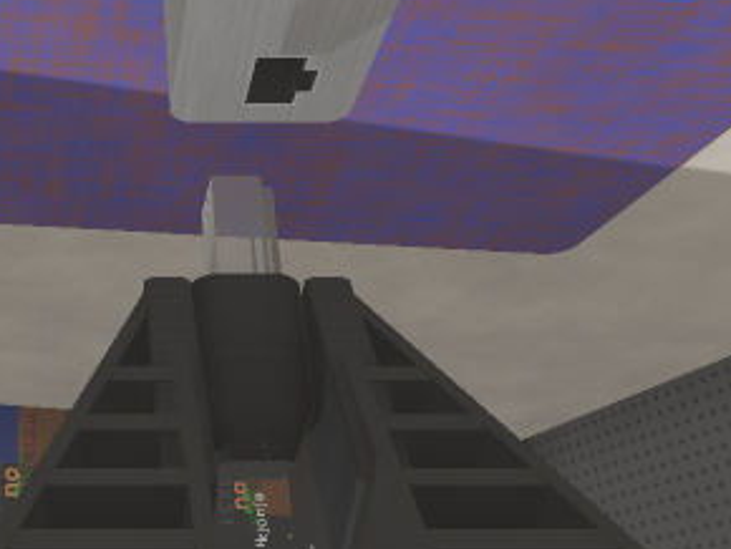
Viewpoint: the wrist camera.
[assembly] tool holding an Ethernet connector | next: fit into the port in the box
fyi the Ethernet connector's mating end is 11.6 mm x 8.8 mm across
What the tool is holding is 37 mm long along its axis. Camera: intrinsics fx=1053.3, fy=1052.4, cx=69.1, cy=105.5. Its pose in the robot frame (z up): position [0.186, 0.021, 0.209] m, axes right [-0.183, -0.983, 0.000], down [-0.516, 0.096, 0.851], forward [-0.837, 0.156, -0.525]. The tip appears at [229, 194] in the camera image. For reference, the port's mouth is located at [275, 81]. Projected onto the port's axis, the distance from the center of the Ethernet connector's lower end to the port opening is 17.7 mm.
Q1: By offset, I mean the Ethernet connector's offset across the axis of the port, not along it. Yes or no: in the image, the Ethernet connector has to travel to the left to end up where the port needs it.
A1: No
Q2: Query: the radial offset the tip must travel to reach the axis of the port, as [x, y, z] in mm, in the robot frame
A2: [0.2, -8.0, 0.0]
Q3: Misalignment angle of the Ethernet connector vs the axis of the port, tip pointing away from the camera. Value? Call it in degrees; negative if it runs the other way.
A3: 0
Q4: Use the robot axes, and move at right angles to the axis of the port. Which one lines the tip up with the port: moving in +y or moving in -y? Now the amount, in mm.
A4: 8.0 mm -y
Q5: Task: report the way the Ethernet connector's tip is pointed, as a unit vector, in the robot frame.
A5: [0.00, 0.00, -1.00]
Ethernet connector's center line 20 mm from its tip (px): [241, 332]
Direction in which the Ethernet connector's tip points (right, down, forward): [0.00, -0.85, 0.52]
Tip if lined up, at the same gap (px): [288, 188]
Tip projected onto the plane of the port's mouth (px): [220, 87]
